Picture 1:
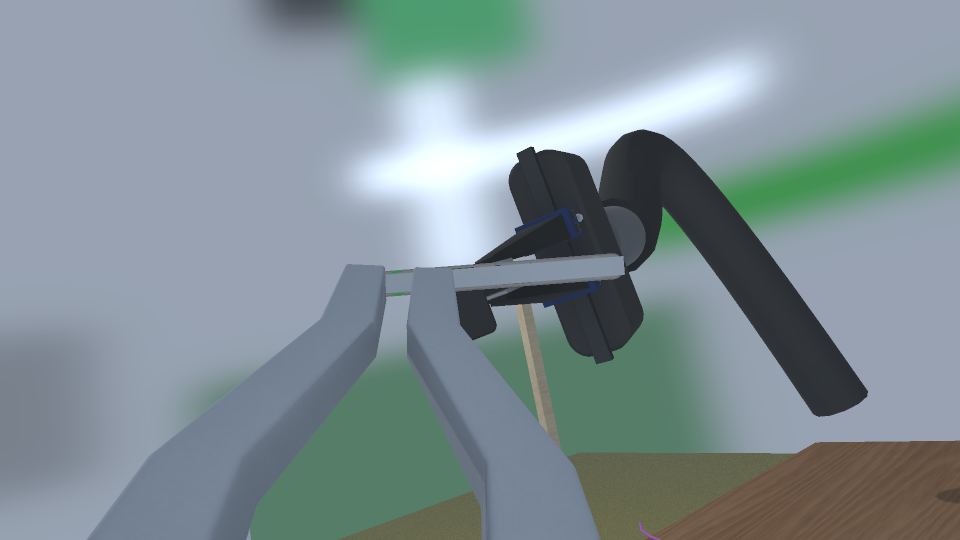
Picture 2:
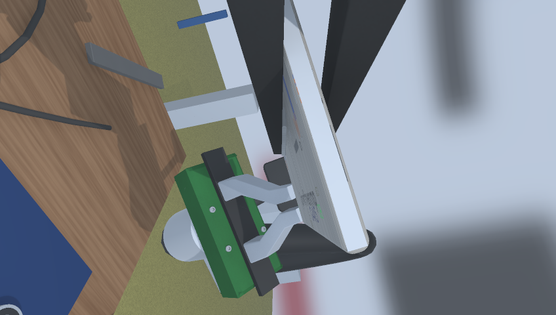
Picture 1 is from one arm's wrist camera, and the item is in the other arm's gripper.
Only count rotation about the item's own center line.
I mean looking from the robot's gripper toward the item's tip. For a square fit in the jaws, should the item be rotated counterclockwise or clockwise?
Clockwise

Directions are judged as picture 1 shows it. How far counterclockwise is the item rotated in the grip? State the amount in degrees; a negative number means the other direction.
-16
